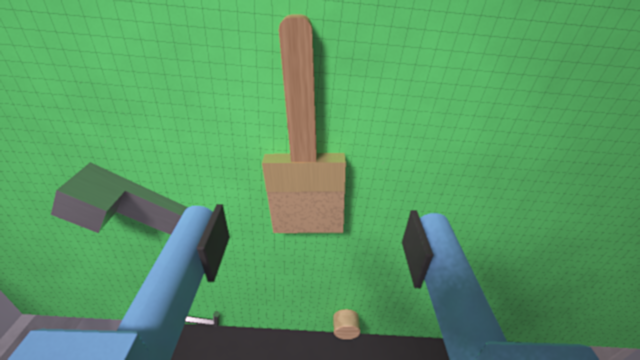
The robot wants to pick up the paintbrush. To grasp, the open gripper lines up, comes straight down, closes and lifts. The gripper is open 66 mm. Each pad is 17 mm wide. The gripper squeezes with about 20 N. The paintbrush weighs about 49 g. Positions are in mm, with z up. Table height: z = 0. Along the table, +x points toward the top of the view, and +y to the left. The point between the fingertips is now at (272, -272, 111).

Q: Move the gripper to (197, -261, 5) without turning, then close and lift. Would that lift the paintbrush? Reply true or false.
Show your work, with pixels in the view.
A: Open fingertips: (265, 197) and (346, 199)
Their height above the table: 5 mm
Way in: clear.
The fingers overlap it by 7 mm from their tips.
Width at the pads: 59 mm
Once gripped, the pads press on it head-on.
Weight: about 49 g
Center of mass: (304, 167), 31 mm horizontally from the middle of where it's gripped
The pads can hold that.
Answer: true
